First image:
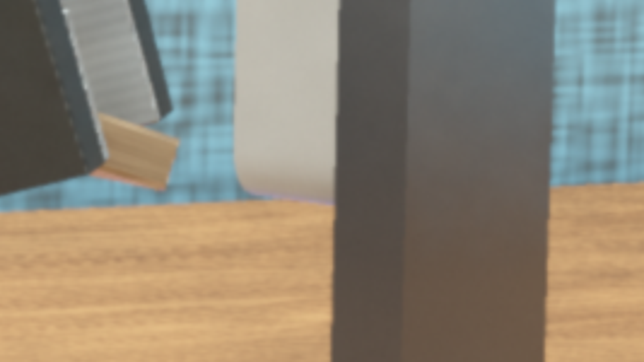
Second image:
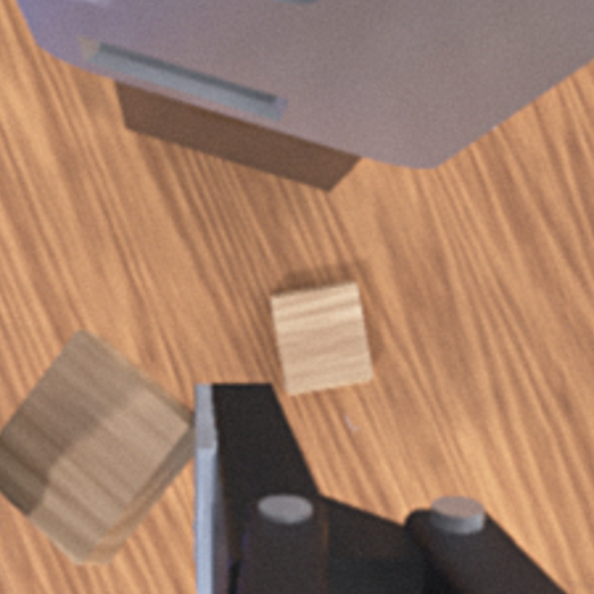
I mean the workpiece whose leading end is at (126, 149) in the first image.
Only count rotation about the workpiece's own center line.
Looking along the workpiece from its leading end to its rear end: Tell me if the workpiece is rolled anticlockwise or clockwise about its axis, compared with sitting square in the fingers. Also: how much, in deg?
Clockwise, 26 degrees
